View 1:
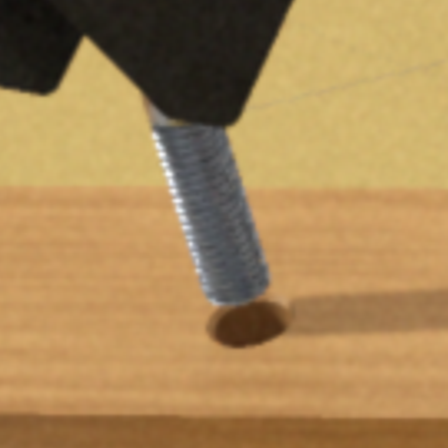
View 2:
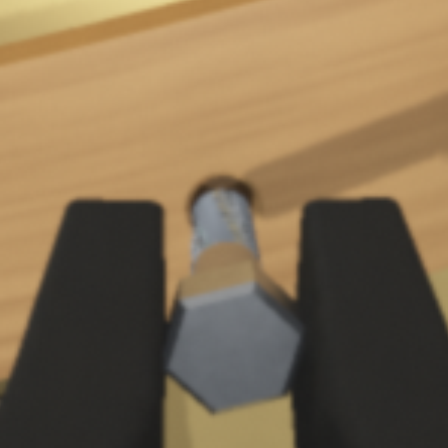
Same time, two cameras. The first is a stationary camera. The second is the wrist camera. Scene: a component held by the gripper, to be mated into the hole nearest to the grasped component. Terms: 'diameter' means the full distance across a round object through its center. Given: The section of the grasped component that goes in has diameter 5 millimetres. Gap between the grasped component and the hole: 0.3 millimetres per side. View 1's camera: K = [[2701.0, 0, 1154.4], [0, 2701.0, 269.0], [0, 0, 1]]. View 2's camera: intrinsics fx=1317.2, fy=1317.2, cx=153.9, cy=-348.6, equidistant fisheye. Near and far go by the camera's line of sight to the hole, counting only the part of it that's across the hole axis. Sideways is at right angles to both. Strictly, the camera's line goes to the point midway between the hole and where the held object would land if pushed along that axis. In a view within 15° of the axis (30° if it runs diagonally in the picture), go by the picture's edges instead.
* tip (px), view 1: (238, 287)
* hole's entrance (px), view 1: (251, 319)
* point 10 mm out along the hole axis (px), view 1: (218, 213)
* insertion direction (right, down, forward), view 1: [0.03, 0.78, 0.62]
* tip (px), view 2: (221, 216)
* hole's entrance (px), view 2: (224, 208)
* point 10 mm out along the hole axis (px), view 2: (227, 239)
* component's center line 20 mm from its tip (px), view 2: (228, 288)
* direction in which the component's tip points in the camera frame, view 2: [0.03, 0.18, 0.98]
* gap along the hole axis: 0.3 cm
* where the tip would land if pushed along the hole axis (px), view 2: (220, 208)
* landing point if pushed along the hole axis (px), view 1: (247, 319)

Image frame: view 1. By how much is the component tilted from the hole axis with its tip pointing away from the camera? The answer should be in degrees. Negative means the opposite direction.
0
